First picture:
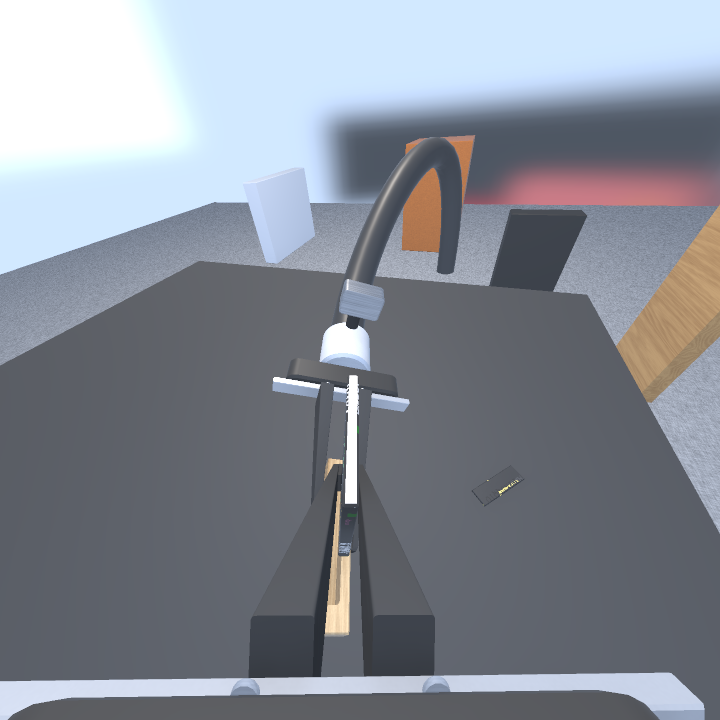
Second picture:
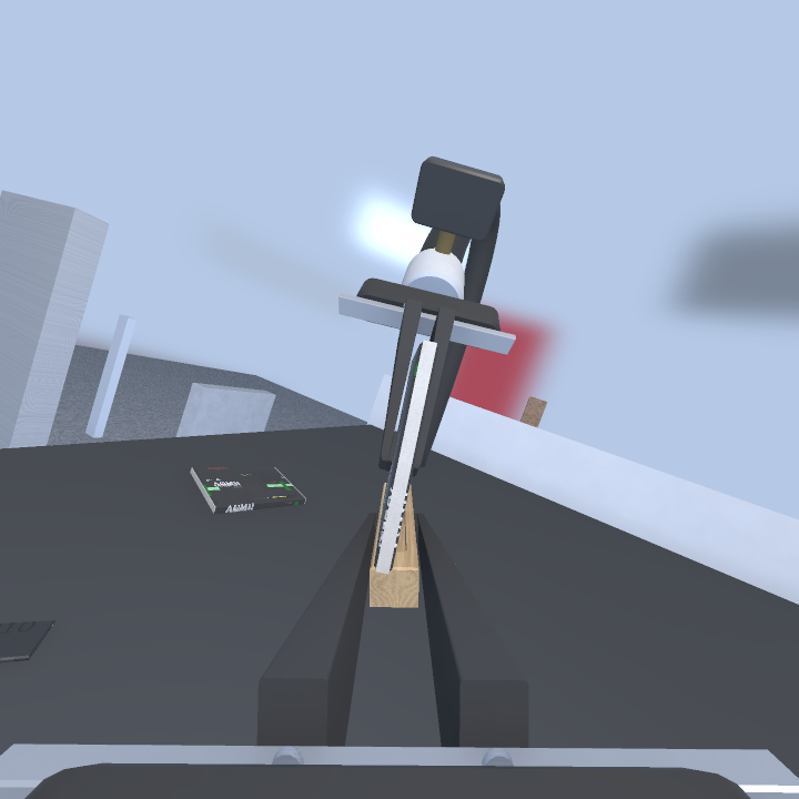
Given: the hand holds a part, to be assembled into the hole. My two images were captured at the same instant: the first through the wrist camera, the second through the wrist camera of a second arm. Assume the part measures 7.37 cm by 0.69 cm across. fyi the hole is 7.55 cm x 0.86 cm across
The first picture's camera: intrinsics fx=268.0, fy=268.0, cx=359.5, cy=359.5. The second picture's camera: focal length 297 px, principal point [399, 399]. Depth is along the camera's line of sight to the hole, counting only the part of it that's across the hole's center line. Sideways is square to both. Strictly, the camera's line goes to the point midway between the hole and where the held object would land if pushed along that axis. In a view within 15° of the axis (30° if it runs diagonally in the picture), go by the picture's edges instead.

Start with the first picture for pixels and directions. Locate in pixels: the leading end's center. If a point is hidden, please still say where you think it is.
[345, 494]

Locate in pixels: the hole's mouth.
[336, 528]

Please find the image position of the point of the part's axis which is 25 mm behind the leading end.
[347, 479]

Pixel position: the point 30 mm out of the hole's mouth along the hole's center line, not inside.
[346, 512]

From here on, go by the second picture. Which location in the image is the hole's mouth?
[397, 512]

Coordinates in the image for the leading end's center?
[386, 524]

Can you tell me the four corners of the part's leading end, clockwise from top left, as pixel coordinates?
[385, 495], [393, 497], [388, 573], [375, 570]

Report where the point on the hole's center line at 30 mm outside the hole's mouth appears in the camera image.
[398, 459]

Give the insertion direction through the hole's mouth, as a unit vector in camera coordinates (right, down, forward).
[-0.01, 1.00, 0.06]

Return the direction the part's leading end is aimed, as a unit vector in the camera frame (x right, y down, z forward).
[-0.20, 0.98, 0.05]

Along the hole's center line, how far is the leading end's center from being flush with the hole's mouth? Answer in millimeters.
3.5 mm

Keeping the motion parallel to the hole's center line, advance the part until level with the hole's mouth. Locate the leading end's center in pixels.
[386, 531]

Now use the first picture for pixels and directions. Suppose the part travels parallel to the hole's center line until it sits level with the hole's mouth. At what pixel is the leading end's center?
[344, 496]

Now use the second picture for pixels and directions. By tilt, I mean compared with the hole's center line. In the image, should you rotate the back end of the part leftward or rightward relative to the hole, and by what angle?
Leftward, 11°

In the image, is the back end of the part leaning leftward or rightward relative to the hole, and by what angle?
Rightward, 11°

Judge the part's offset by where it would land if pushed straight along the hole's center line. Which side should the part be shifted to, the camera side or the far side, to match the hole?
The far side, 20.8 mm.

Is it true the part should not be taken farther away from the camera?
No

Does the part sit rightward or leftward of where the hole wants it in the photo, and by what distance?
Leftward, 5.5 mm
